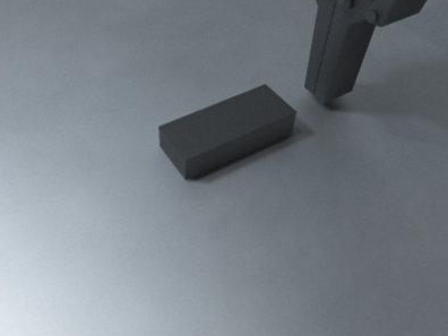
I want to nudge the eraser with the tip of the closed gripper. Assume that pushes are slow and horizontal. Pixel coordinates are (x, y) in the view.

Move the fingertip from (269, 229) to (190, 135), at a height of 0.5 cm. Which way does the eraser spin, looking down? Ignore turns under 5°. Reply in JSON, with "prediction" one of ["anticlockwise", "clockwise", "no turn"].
{"prediction": "clockwise"}
